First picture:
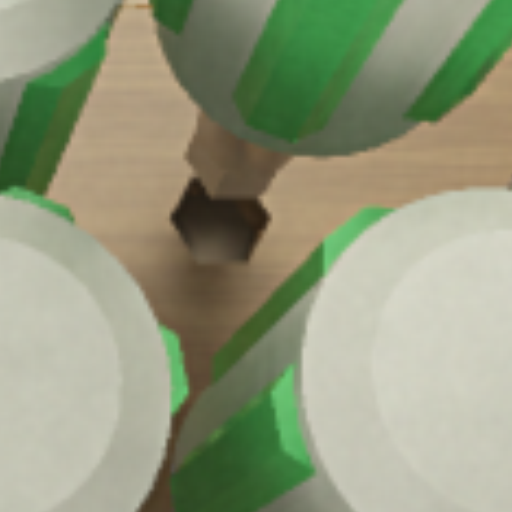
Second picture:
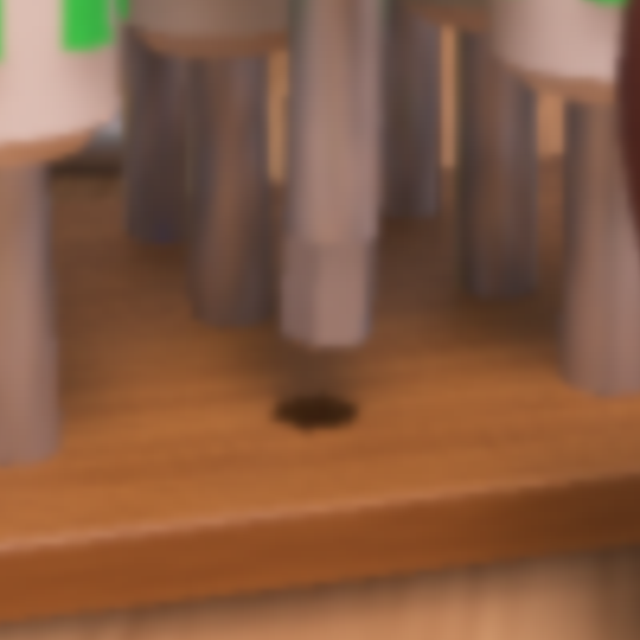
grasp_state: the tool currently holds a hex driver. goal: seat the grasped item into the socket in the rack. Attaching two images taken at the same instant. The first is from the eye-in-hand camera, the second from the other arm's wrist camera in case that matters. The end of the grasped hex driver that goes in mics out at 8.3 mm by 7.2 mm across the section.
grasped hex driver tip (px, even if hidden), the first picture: (233, 157)
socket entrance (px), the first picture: (220, 218)
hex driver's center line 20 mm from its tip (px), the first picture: (267, 92)
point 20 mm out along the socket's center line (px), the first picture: (264, 159)
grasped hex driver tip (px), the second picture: (326, 336)
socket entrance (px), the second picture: (315, 412)
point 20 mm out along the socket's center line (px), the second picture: (311, 204)
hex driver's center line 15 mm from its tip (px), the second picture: (332, 175)
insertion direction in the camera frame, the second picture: [0.06, 0.96, 0.26]
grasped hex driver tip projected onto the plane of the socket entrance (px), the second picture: (327, 425)
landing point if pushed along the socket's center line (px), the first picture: (216, 182)
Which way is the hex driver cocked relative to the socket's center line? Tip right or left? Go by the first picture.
right
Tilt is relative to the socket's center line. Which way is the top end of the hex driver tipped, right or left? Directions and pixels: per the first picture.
It's tipped left.
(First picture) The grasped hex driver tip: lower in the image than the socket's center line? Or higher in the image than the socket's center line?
higher
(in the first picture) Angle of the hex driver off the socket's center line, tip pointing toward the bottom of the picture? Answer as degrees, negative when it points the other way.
-1
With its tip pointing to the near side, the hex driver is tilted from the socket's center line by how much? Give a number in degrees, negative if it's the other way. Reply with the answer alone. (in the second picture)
1
